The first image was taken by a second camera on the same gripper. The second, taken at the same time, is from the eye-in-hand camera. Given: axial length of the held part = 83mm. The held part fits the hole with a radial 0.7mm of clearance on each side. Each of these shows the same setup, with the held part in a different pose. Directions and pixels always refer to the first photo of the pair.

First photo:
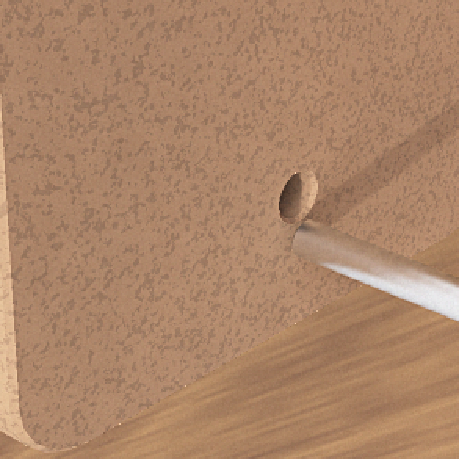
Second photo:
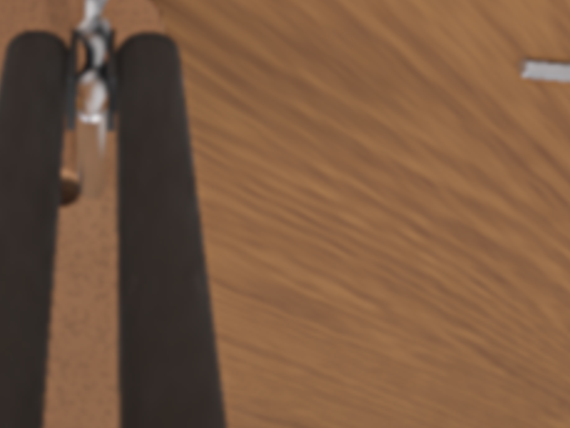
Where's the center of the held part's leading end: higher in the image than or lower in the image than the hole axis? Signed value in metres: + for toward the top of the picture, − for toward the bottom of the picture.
-0.006
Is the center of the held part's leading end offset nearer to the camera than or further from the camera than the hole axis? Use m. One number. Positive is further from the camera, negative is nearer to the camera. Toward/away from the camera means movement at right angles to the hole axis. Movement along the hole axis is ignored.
0.003
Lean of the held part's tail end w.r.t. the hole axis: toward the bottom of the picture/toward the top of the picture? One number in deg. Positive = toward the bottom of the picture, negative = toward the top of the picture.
-1
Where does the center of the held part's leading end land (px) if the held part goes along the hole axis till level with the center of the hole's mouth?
(295, 234)
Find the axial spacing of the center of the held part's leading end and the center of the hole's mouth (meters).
0.001 m

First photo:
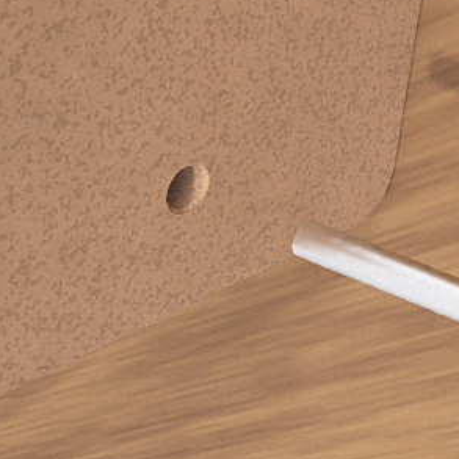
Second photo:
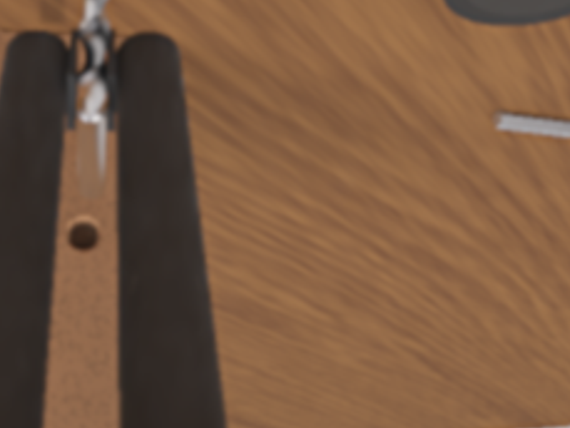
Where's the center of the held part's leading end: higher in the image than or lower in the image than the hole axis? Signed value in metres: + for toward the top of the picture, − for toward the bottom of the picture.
0.002
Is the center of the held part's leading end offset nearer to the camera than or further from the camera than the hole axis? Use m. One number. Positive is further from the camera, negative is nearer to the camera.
0.003
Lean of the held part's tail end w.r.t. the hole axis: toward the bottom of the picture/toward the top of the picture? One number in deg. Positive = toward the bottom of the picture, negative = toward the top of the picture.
-5
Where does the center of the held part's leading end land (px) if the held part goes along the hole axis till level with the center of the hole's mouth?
(205, 185)
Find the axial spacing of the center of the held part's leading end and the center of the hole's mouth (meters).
0.021 m
